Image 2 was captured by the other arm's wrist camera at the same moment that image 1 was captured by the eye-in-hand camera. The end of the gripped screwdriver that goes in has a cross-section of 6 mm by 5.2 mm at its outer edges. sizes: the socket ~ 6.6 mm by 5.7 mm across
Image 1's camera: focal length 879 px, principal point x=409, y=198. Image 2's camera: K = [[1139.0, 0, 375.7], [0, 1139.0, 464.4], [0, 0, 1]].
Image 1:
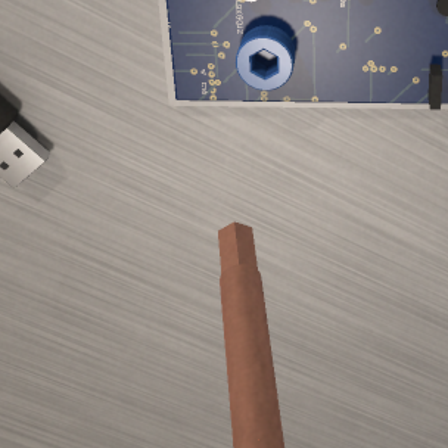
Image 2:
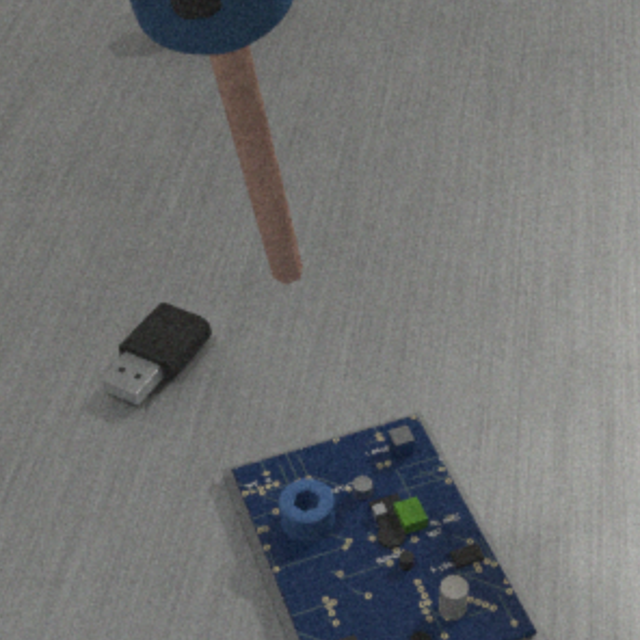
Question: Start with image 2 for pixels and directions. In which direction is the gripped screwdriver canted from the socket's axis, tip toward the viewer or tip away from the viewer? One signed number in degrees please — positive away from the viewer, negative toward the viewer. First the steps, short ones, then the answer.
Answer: If it were straight, the gripped screwdriver would be seen about 49° from end-on
It's seen about 36° from end-on
Its back end leans 49 - 36 = 13° toward the viewer, so its tip points away from the viewer
So: 13
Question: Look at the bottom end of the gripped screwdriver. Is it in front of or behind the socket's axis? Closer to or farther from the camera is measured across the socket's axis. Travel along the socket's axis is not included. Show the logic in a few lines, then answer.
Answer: Image 2: tip at x=288, y=272, socket at x=306, y=499
Image 1: tip at x=235, y=235, socket at x=264, y=64
Let g be the gap along the axis, d the offset away from image 2's camera, and s the offset to the right in image 2
s ≈ -0.2 mm
In image 2 it looks 42.0 mm out along the axis: 0.61 g + 0.79 d = 42.0
In image 1 it looks 2.8 mm across the axis (right is positive): -1.0 d - 0.02 s = 2.8
Solving: g = 72.5 mm, d = -2.8 mm
So: in front
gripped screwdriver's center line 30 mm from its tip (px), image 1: x=252, y=386
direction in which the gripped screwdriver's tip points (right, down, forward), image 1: [-0.22, -0.61, 0.76]
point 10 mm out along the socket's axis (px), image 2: x=304, y=473
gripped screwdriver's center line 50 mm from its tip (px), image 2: x=234, y=71
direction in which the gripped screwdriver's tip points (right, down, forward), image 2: [0.09, 0.43, 0.90]
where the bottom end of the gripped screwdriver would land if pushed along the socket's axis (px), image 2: x=306, y=509
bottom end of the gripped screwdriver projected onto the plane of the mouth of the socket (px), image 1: x=276, y=68
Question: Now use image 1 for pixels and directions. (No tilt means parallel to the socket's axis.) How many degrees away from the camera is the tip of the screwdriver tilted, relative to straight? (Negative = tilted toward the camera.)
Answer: -6°
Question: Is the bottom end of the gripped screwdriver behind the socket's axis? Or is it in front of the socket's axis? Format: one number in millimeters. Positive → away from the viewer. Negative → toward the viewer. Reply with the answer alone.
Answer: 0.2
